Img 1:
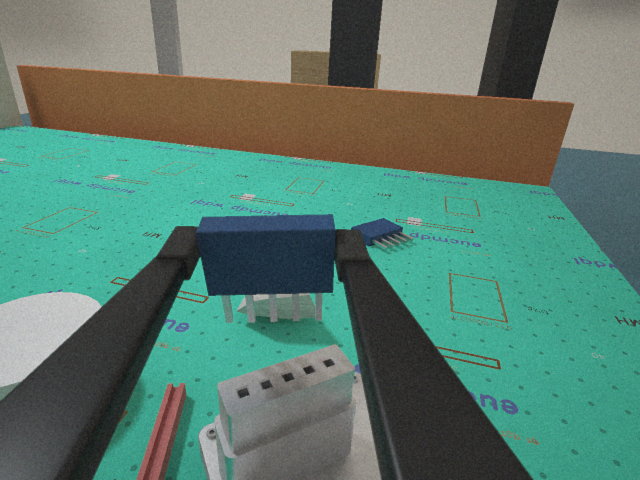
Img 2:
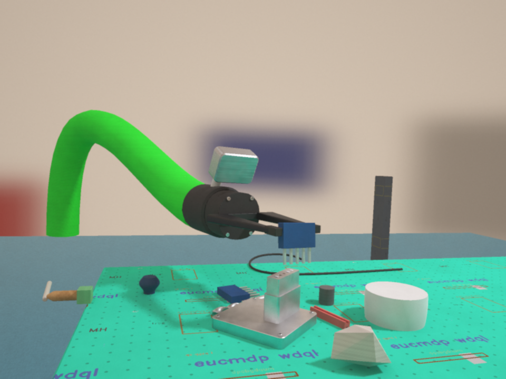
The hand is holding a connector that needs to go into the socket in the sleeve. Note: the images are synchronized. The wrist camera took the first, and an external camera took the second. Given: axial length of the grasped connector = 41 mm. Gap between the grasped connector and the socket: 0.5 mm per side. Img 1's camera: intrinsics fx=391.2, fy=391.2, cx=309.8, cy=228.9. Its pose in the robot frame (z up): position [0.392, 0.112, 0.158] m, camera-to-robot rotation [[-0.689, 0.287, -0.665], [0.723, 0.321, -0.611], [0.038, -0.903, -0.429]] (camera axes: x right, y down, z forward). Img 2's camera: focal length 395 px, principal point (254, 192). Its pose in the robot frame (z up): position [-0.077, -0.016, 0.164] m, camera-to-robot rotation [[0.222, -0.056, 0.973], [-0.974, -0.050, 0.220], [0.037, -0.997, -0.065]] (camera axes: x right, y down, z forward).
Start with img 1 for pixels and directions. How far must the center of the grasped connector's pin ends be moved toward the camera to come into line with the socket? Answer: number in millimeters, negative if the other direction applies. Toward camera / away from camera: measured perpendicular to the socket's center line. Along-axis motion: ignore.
14

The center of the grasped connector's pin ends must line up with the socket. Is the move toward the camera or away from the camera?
Toward

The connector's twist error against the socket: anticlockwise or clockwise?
The twist error is clockwise.

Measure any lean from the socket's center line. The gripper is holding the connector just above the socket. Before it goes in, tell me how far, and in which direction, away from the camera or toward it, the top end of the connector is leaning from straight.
8 degrees, toward the camera
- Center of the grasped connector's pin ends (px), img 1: (274, 319)
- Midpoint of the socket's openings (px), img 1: (288, 376)
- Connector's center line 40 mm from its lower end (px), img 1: (267, 226)
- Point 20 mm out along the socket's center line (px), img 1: (289, 329)
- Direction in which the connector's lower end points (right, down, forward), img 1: [0.00, 0.84, 0.55]
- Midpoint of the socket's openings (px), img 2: (283, 273)
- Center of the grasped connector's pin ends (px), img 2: (297, 263)
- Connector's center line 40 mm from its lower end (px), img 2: (297, 224)
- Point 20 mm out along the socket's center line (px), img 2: (284, 254)
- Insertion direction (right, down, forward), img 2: [-0.04, 1.00, 0.07]
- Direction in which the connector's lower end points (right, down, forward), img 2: [0.00, 1.00, -0.07]
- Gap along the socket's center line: 13 mm
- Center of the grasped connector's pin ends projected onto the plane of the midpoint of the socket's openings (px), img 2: (296, 276)
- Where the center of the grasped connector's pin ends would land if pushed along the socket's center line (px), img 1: (274, 346)

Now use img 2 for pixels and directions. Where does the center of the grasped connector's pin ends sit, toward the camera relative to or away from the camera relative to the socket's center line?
Toward

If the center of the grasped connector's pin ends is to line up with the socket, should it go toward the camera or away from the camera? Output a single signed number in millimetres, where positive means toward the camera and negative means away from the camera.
-8
